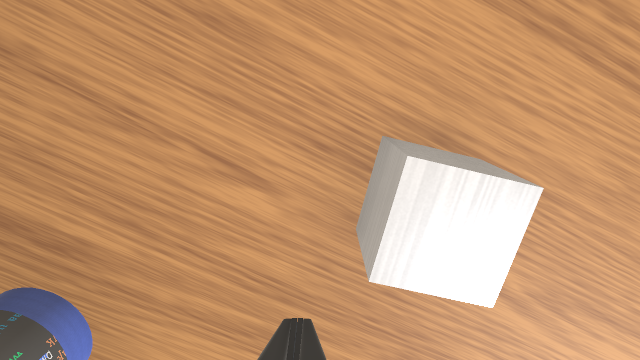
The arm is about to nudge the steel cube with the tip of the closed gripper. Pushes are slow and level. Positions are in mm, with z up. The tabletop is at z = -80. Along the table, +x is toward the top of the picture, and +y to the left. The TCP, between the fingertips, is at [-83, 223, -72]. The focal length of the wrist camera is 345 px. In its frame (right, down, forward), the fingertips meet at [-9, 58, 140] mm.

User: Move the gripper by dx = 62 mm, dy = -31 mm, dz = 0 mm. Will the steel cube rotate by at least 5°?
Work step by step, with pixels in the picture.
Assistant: The push goes from [297, 322] to [381, 174].
In the picture, it goes mostly up.
The center of mass is at [431, 212]. Projected to the push's height, it's at [421, 201].
The push's line passes left of the center of mass.
Pushing up, left of the center of mass, turns it clockwise.
Answer: Yes
